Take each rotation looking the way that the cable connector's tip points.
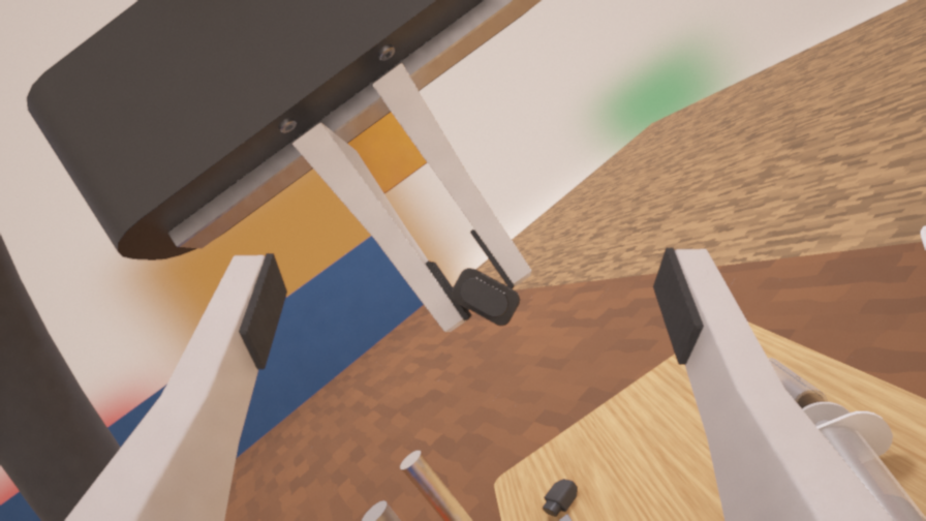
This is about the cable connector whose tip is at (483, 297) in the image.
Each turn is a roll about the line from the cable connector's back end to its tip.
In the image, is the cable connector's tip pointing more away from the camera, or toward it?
toward
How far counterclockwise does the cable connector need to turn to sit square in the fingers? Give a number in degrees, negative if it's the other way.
26
